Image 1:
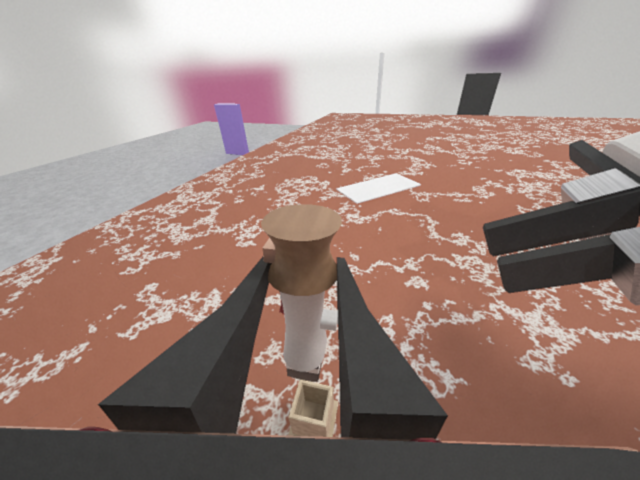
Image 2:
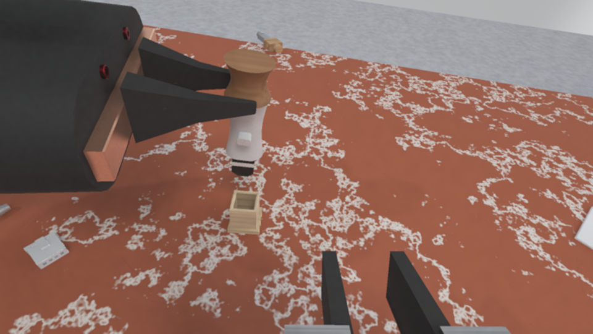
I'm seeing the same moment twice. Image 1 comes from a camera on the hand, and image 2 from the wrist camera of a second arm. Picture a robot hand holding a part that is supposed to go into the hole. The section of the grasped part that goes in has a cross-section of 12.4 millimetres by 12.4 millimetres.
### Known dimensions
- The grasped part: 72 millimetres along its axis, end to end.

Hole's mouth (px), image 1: (311, 401)
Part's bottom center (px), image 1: (306, 374)
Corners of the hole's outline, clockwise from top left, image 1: (302, 383), (328, 389), (322, 420), (293, 413)
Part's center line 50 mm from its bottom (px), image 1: (303, 281)
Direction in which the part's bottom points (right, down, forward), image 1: [-0.01, 0.86, 0.51]
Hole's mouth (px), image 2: (244, 200)
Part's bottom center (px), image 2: (243, 172)
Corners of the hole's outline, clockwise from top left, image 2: (236, 192), (256, 193), (253, 209), (232, 207)
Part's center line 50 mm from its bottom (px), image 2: (247, 102)
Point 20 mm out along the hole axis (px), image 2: (243, 179)
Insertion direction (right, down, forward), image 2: [-0.09, 0.73, 0.68]
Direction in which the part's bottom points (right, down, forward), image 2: [-0.17, 0.70, 0.69]
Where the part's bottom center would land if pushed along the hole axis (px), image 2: (244, 199)
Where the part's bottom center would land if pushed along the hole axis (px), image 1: (310, 401)

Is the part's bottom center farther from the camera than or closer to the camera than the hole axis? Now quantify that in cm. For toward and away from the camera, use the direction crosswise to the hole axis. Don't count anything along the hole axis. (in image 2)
Farther, 0.1 cm

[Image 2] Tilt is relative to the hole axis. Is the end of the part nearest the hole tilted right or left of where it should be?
left

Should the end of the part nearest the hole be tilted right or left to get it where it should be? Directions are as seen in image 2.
right

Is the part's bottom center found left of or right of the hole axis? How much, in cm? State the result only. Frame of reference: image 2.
0.0 cm

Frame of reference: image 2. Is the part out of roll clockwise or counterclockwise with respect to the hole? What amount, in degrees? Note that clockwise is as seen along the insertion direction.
Counterclockwise, 3°

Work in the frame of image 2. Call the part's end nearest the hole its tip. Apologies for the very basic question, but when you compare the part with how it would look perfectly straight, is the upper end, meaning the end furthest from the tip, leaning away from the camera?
No

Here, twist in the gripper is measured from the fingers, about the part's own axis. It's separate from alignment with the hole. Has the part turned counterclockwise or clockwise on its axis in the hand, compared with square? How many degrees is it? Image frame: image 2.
Clockwise, 9°
